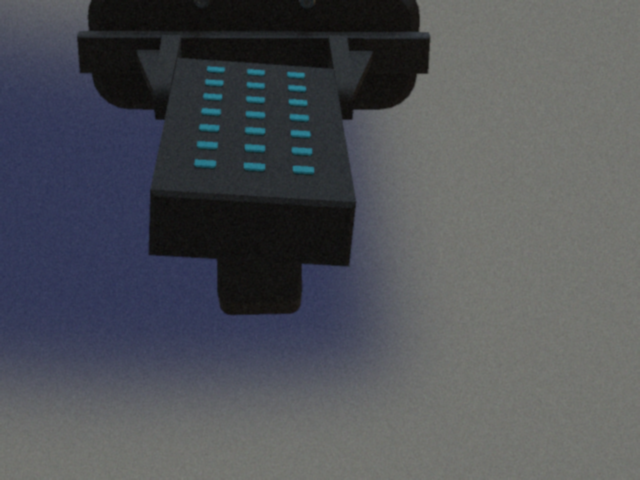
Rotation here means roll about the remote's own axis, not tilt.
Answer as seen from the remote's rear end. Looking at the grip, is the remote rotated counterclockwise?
Yes

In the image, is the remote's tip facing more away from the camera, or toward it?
Toward
